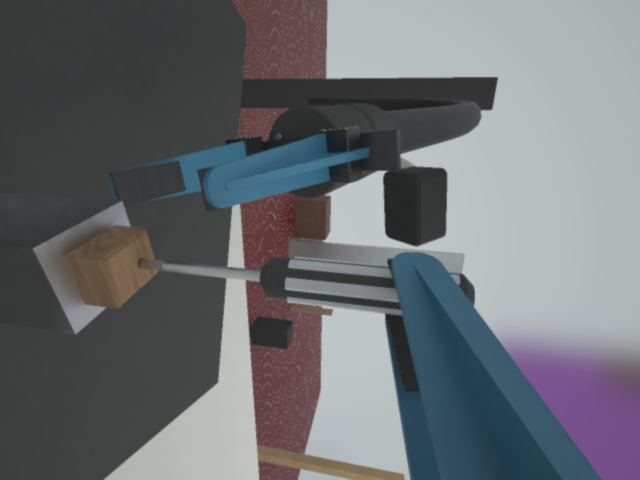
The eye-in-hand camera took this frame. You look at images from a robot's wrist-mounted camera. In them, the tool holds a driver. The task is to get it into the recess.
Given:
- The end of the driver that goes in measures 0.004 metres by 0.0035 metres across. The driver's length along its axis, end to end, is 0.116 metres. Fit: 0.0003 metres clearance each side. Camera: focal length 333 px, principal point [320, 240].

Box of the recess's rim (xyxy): [137, 257, 145, 268]
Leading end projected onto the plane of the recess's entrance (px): [141, 263]
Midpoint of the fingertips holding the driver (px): [406, 281]
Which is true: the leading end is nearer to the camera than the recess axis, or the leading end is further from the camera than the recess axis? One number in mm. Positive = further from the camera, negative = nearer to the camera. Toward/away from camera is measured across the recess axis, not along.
-0.2
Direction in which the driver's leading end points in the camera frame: [-0.98, -0.08, 0.18]
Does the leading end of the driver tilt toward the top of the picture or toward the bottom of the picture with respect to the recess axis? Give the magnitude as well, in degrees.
0°
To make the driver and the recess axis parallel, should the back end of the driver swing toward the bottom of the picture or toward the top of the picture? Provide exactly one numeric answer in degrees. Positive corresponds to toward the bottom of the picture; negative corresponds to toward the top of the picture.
0
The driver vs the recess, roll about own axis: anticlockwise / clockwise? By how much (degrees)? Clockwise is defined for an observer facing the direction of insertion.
Can't tell exactly from this view: somewhere between 8° clockwise and 24° anticlockwise. A closer look or another angle would help.
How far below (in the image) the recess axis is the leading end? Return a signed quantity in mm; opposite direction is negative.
0.1
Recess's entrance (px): [141, 263]
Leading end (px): [141, 263]
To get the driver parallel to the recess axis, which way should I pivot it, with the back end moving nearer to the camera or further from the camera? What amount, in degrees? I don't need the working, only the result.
0°
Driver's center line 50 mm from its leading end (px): [269, 276]
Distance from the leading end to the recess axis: 0.2 mm
